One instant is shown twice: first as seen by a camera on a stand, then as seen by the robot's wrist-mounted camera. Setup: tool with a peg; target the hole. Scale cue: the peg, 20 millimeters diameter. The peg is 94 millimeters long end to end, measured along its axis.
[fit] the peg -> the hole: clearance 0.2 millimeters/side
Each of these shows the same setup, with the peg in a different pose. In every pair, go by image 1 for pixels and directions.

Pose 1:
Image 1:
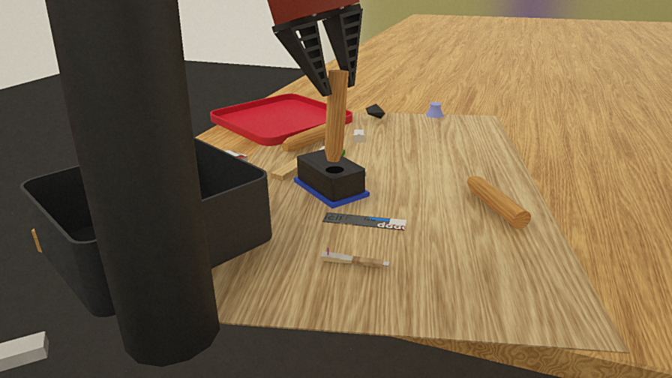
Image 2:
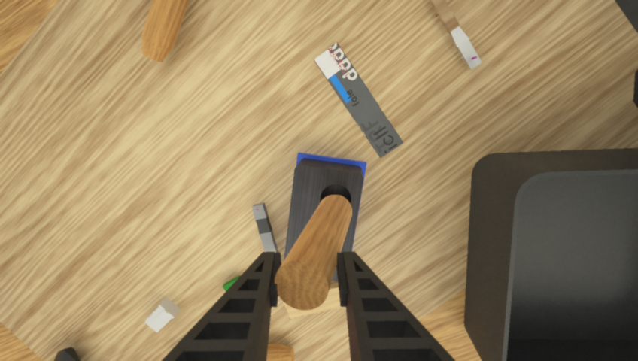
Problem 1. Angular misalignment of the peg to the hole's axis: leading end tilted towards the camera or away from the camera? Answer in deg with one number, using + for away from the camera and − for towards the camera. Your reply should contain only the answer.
-5
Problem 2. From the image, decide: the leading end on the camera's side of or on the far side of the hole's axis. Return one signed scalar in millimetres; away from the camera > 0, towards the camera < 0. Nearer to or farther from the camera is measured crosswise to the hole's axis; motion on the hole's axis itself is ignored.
-1
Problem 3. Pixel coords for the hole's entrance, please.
(334, 169)

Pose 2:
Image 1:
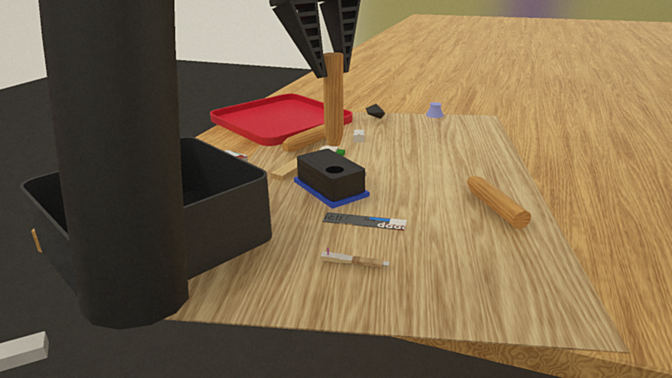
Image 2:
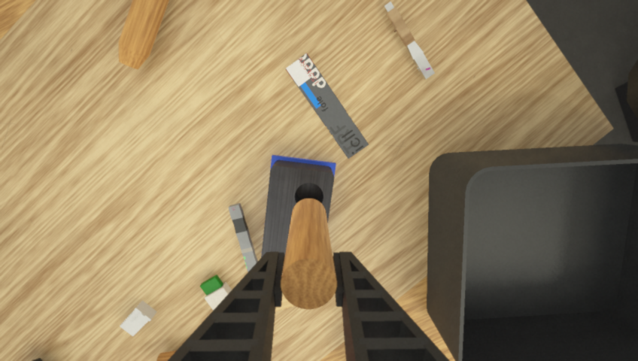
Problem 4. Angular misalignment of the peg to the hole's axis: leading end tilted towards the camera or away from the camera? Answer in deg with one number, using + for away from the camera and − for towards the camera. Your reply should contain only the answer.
0
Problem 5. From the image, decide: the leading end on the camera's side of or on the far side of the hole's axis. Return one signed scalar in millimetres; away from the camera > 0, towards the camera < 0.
0
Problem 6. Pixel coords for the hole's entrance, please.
(334, 169)

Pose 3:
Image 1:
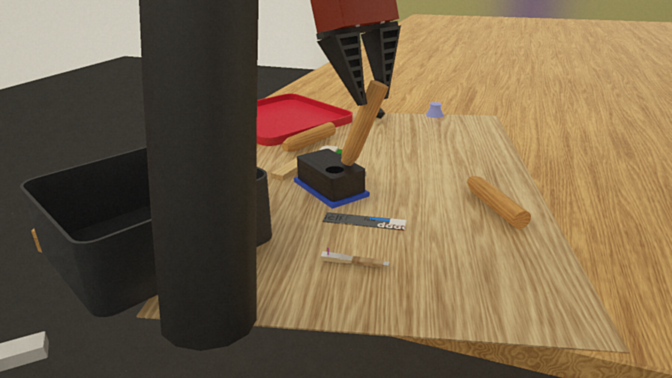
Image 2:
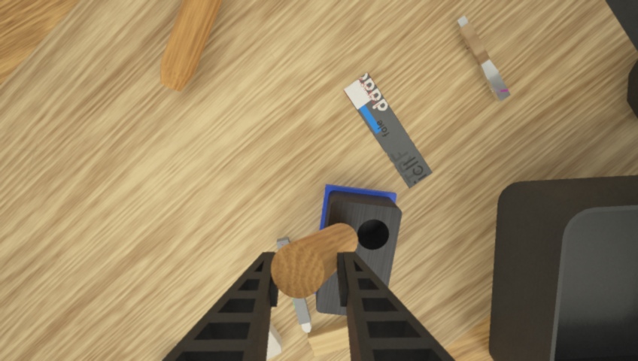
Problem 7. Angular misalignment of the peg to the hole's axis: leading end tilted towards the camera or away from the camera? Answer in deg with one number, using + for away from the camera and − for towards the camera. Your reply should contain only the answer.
-1
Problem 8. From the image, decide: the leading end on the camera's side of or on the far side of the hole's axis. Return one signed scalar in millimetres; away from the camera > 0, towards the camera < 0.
13
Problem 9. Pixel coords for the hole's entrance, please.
(334, 169)

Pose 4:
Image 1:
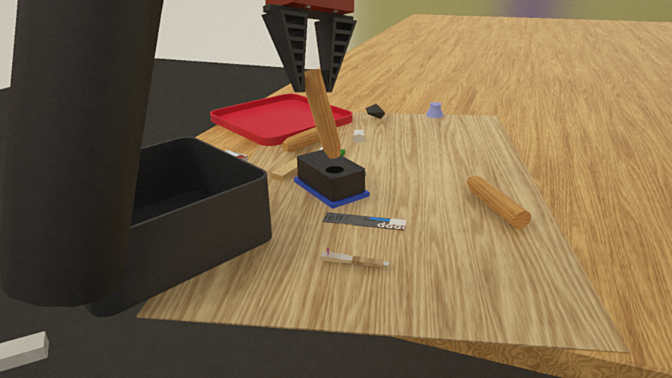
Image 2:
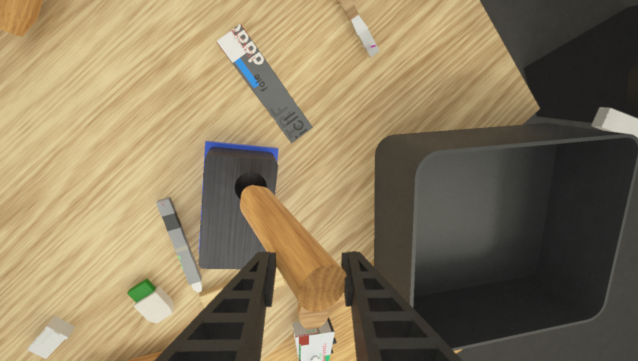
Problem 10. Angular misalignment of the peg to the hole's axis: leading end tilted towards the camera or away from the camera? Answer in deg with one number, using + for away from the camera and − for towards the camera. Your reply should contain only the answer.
6
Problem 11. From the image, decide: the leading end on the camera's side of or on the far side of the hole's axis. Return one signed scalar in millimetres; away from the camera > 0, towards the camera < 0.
0
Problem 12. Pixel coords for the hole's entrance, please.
(334, 169)

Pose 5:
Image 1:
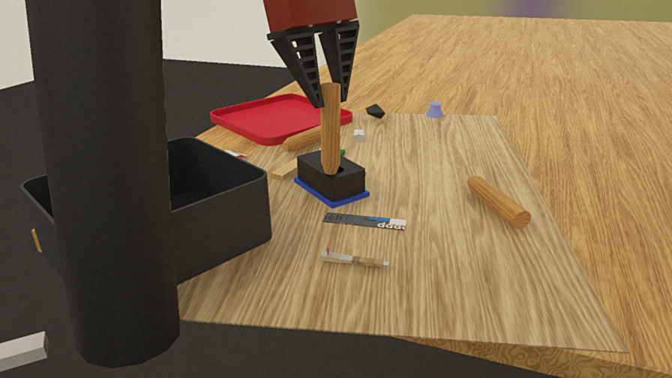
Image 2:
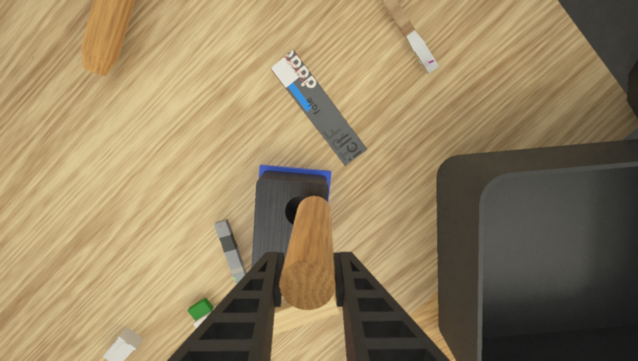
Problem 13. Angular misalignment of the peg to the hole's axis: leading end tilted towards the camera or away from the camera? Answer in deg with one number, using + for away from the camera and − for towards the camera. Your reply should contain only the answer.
-2
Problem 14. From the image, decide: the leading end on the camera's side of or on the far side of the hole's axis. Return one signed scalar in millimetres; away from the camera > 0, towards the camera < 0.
-8
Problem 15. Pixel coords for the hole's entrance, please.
(334, 169)

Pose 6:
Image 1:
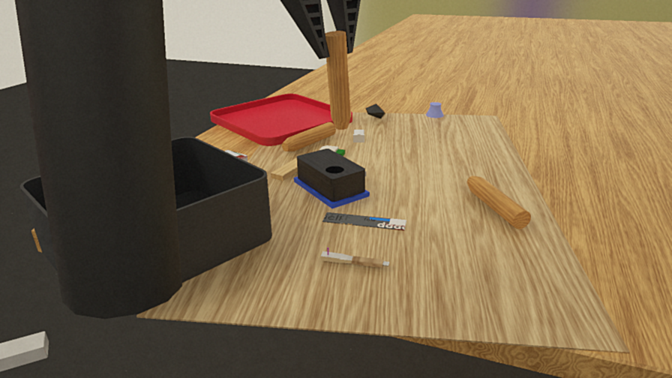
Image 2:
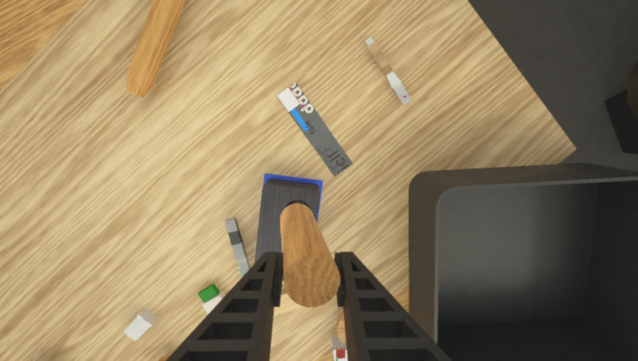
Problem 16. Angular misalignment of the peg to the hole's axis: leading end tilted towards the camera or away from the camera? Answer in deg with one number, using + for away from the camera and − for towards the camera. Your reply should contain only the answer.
5
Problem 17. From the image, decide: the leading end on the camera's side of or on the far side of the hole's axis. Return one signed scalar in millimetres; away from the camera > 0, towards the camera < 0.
-10
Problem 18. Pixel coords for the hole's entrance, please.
(334, 169)
